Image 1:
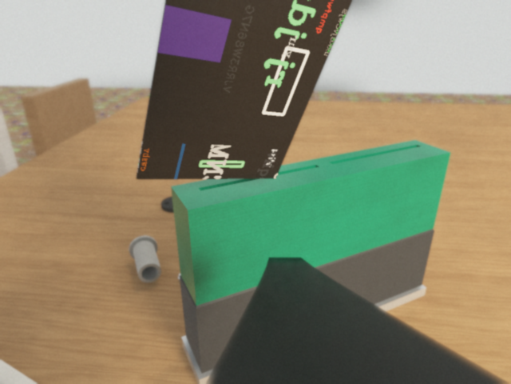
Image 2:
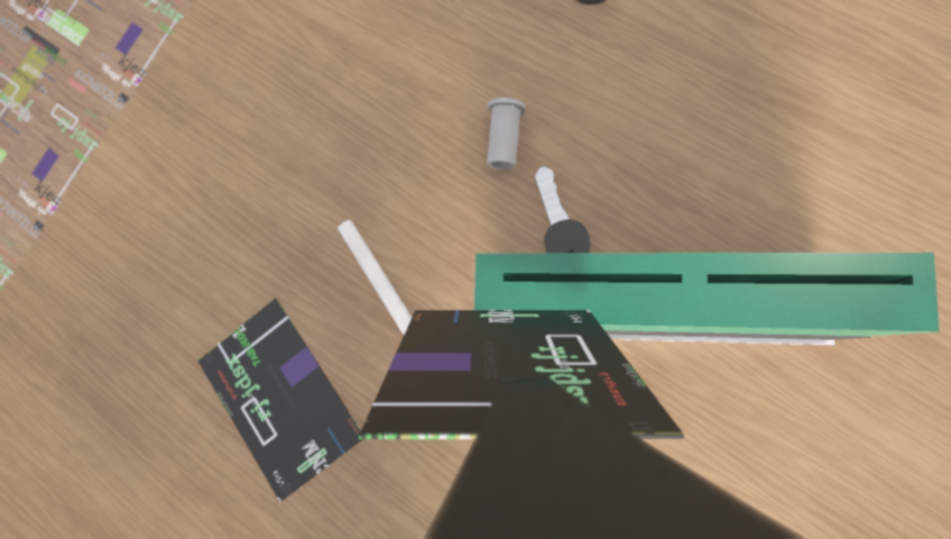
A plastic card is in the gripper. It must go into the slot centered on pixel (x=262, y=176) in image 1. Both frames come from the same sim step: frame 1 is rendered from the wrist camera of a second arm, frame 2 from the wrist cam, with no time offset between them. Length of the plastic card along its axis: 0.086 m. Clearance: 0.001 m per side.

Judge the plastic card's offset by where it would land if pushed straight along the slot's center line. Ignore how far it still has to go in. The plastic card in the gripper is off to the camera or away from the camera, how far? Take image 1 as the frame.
To the camera, 21 mm.
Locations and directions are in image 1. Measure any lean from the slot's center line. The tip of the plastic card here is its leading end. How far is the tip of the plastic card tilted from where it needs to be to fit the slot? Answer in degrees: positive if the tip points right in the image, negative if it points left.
-17.5°
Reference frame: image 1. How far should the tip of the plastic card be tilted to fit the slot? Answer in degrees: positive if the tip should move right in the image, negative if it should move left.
+17.5°
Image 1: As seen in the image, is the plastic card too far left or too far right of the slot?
Too far left
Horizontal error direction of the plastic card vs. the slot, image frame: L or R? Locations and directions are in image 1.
L
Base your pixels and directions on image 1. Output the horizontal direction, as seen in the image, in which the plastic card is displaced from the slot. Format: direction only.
left
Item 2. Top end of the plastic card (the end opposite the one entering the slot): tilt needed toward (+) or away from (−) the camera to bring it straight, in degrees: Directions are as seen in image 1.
-12.2°
